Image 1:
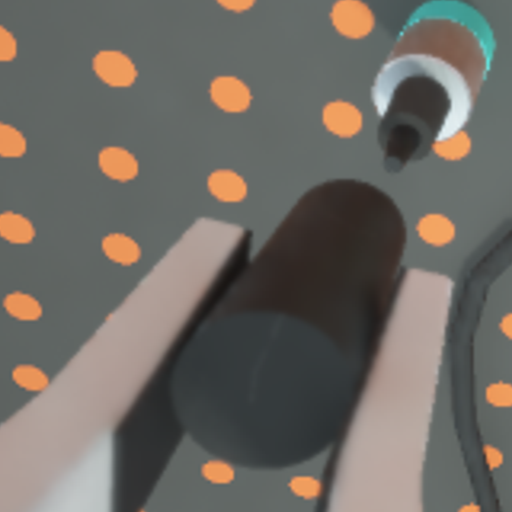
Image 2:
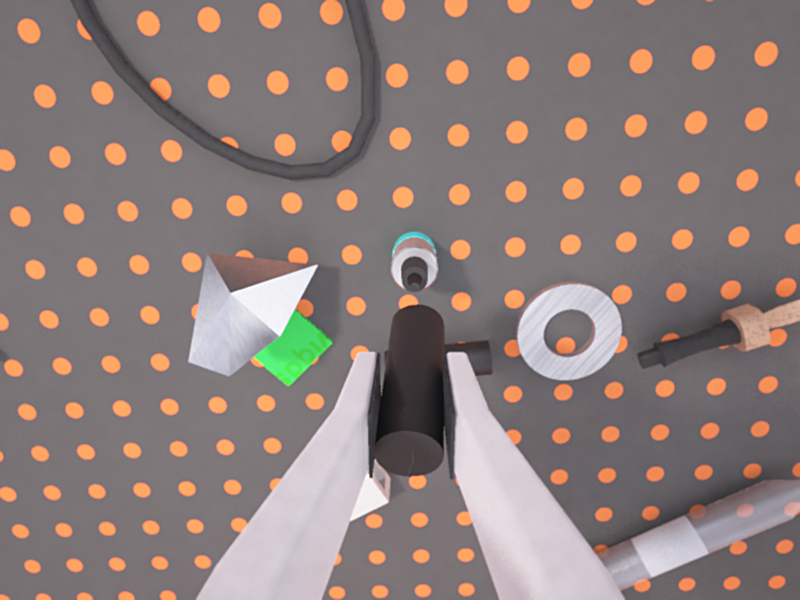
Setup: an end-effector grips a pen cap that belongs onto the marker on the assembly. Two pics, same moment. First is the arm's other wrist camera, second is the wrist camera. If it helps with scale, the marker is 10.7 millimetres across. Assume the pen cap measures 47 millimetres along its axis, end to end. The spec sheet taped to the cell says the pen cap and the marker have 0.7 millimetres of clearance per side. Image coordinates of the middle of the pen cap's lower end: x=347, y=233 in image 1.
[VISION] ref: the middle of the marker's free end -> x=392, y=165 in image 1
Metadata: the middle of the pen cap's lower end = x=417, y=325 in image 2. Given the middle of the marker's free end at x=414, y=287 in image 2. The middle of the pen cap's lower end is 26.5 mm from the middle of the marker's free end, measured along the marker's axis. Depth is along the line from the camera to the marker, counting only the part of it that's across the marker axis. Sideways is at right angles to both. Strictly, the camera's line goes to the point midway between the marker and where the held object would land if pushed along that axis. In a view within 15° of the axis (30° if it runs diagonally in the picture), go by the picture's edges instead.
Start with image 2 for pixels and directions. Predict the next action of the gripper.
Tilt the pen cap's rear end 3 degrees right and 17 degrees toward the camera, pivoting on its leading end. Shift the pen cap 0.08 cm left and 0.39 cm toward the camera. Then slide it straight on.
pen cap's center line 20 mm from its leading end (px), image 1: x=320, y=285
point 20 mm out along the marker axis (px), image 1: x=361, y=232
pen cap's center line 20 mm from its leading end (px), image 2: x=414, y=371
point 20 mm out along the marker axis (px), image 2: x=414, y=305
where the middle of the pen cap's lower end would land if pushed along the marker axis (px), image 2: x=417, y=298
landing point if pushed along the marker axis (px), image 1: x=391, y=143
